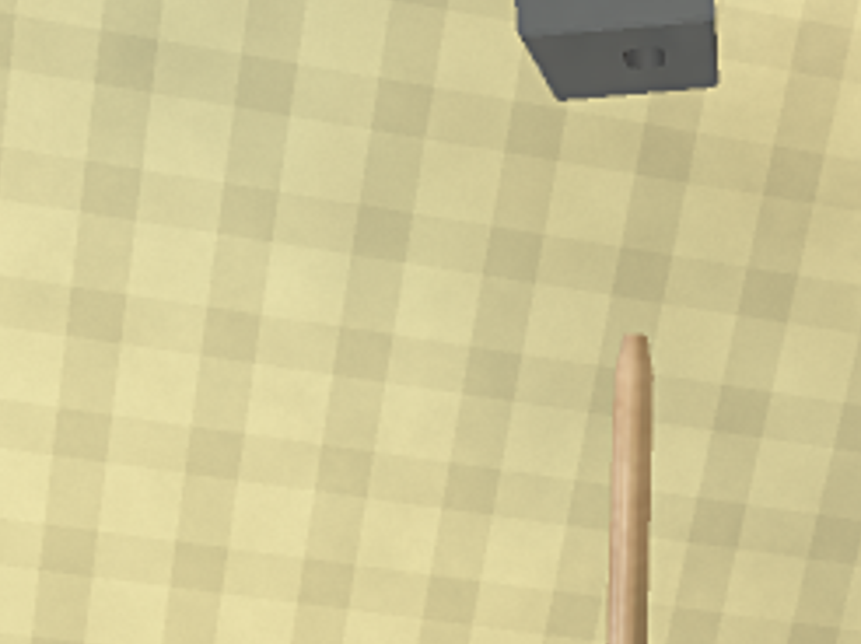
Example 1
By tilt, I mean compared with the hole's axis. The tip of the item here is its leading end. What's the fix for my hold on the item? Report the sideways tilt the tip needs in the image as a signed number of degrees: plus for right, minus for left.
-6°

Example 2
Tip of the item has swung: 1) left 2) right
2

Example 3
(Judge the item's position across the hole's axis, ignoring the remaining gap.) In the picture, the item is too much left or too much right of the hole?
Too much left
